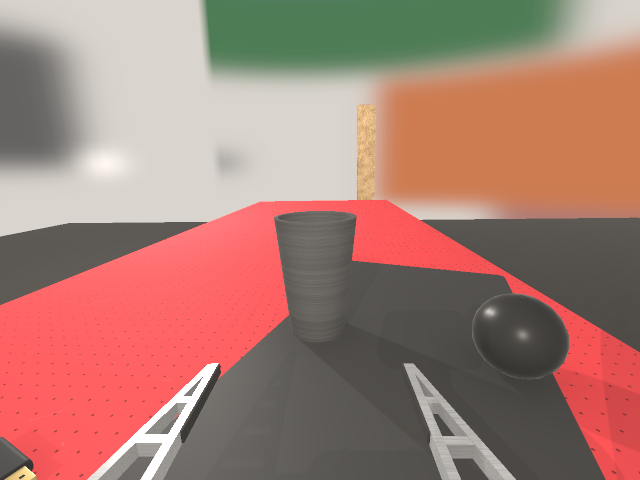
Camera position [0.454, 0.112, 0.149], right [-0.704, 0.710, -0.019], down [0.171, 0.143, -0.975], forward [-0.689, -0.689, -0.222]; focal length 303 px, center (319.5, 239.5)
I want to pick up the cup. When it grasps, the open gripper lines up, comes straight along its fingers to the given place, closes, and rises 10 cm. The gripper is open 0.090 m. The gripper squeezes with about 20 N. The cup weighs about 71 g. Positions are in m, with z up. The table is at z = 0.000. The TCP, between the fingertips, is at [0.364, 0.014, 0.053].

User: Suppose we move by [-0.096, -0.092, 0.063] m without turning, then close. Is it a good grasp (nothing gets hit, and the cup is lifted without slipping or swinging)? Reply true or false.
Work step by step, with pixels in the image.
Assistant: Open fingertips: [264, 209] and [367, 208]
Their height above the table: 0.116 m
Way in: clear.
Between the pads: nothing. They close 0.004 m to the side of it.
Answer: false

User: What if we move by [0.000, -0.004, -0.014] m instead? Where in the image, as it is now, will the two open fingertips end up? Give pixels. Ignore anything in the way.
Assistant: [219, 387] and [393, 388]

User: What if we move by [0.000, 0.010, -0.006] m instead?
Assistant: [231, 387] and [418, 387]

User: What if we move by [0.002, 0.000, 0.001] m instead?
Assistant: [216, 368] and [399, 367]
